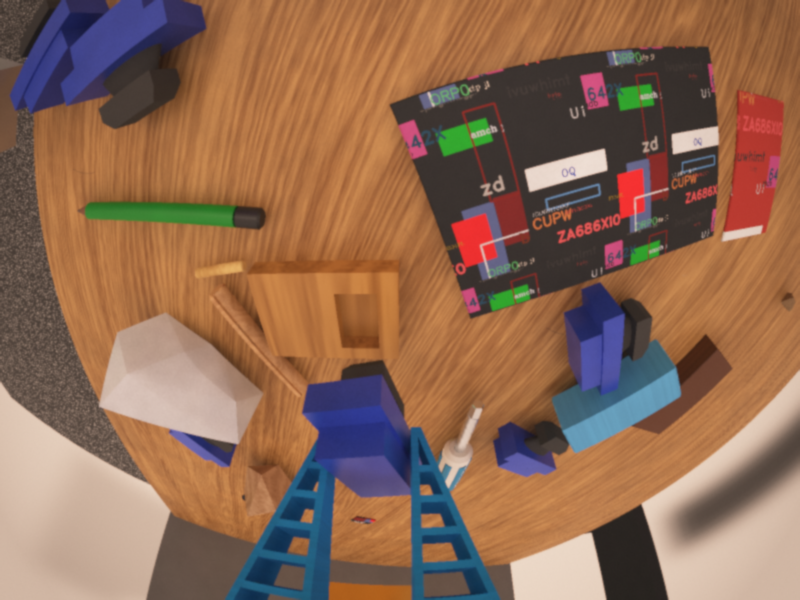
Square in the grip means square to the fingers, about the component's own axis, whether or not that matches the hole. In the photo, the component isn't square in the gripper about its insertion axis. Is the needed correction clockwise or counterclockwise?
Clockwise
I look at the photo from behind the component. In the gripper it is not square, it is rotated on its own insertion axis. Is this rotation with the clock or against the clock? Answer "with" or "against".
against
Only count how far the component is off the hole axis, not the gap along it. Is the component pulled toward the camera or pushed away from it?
pushed
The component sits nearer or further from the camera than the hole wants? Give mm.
Further, 11.8 mm.
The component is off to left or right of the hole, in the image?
Right
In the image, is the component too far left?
No
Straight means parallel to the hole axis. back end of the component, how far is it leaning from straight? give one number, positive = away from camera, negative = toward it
+4°
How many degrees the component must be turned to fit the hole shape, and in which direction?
15° clockwise
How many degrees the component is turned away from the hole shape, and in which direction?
15° counterclockwise
